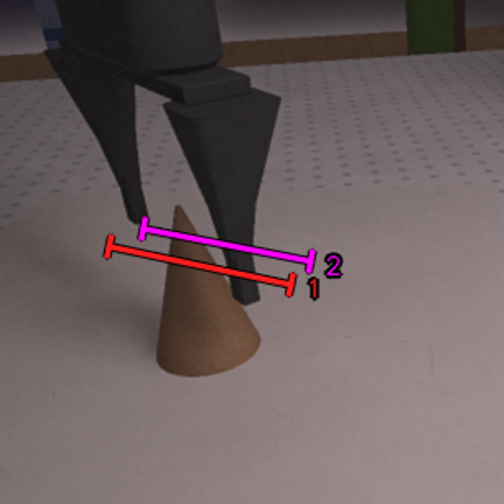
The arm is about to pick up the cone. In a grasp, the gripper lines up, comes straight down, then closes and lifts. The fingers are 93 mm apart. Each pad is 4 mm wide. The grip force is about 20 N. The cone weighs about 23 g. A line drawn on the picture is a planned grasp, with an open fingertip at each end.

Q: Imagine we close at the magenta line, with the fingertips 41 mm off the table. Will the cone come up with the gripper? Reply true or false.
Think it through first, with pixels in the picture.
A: Open fingertips: [143, 228] and [310, 261]
Way in: clear.
Between the pads: nothing. They close 11 mm to the side of it.
Answer: false
